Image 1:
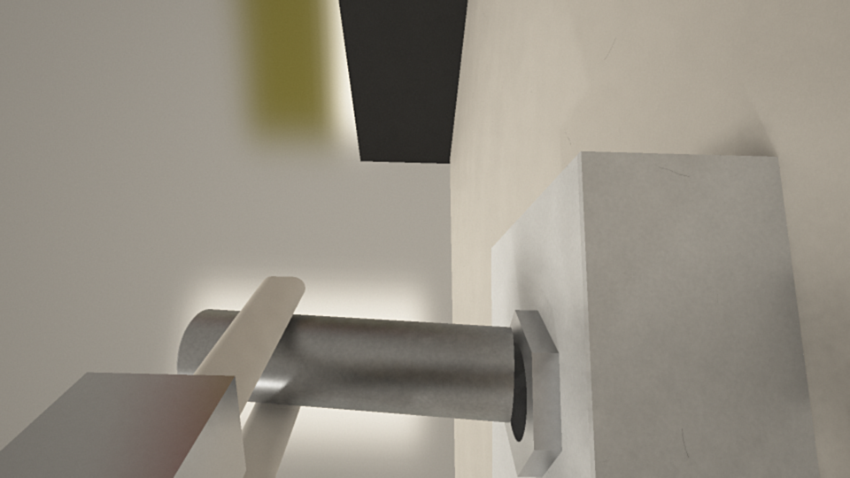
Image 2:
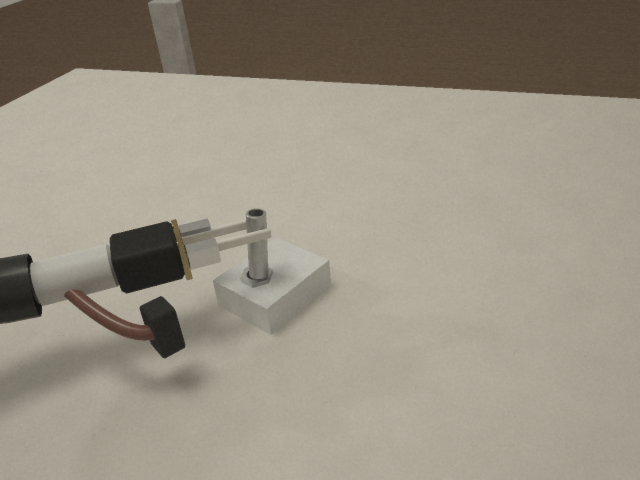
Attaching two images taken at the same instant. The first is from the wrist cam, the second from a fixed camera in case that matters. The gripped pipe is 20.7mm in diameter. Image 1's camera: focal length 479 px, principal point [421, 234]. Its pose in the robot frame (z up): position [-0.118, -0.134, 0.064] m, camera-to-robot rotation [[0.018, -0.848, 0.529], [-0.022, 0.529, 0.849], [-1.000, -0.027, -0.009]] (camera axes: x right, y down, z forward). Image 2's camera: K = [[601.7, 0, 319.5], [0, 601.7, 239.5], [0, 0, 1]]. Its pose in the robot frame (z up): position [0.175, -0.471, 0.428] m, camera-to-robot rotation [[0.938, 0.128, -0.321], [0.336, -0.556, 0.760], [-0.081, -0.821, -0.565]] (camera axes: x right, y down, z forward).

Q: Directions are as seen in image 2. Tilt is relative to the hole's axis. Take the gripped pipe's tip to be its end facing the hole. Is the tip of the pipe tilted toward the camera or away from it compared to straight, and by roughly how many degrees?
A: Toward the camera, 2°
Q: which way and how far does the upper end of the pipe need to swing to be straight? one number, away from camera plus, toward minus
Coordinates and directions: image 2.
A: -2°
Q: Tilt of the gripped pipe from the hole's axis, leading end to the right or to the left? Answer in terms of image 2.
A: left
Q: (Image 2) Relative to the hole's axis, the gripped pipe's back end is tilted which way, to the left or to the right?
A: right
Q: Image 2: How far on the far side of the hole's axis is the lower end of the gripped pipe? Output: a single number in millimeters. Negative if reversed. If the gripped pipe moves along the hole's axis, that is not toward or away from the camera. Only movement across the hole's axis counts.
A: -2.4
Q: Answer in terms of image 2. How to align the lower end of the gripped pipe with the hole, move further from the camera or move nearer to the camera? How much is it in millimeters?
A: further, 2.4 mm
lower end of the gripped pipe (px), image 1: [509, 373]
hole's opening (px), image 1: [516, 390]
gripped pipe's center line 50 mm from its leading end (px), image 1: [295, 358]
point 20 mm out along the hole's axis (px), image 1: [426, 388]
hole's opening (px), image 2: [256, 273]
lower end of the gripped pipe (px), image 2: [258, 273]
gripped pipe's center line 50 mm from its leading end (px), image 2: [256, 233]
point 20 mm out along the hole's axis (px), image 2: [253, 258]
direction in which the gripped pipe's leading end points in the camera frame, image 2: [-0.01, 0.85, 0.52]
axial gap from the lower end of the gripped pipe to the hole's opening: 1.3 mm
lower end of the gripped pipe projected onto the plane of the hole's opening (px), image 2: [259, 274]
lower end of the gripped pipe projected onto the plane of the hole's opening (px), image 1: [515, 373]
